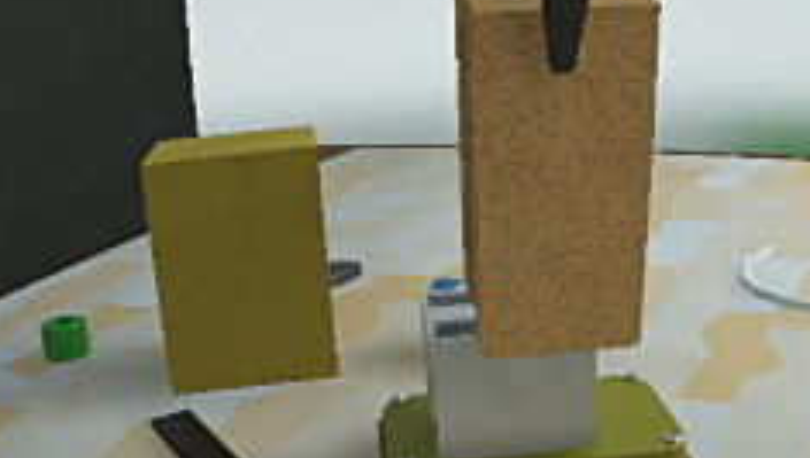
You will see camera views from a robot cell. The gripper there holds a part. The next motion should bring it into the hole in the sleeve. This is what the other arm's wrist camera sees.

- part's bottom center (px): (547, 309)
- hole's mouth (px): (502, 308)
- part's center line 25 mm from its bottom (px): (548, 230)
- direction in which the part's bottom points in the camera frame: [0.01, 0.79, 0.61]
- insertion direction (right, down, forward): [0.04, 0.93, 0.37]
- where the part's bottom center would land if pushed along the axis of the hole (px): (548, 334)
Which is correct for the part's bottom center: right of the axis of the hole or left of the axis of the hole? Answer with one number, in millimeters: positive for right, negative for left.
13
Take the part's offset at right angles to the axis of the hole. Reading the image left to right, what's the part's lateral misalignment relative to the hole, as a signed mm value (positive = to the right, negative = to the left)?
+13 mm
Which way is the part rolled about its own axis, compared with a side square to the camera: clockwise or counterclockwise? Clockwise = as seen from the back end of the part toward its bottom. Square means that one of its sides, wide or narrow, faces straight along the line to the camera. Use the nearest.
counterclockwise
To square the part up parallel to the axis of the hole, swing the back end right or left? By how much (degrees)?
left, 2°
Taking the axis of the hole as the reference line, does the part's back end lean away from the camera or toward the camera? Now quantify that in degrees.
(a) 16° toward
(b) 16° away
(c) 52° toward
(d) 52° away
a
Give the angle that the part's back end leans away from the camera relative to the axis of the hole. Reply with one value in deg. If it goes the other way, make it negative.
-16
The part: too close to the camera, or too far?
Too close
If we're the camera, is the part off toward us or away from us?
toward us
